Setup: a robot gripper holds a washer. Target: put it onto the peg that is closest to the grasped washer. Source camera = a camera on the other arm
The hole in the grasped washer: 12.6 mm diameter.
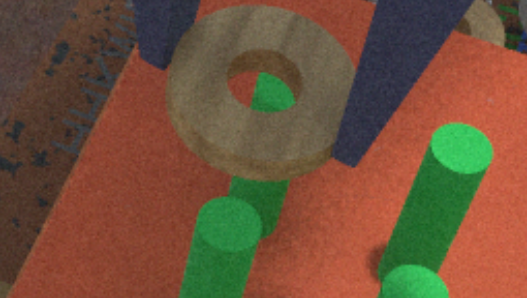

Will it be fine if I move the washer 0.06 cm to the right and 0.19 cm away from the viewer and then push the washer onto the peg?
No. Tilt the washer's upper end 3.0 degrees away from the viewer, pivoting on its leading end. Then make that move, and push it straight on.
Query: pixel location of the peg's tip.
(229, 223)
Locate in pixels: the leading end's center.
(257, 102)
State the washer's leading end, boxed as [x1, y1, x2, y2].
[165, 27, 349, 182]
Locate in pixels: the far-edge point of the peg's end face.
(236, 198)
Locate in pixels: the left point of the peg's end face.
(197, 215)
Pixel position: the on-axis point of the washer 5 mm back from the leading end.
(263, 84)
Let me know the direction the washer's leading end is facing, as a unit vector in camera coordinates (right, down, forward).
[-0.08, 0.56, 0.83]
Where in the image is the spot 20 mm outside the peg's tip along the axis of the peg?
(246, 161)
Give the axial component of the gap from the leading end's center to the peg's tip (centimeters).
3.90
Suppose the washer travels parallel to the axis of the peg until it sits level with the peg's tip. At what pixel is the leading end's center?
(224, 231)
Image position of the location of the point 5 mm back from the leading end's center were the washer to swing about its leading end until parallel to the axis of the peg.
(262, 83)
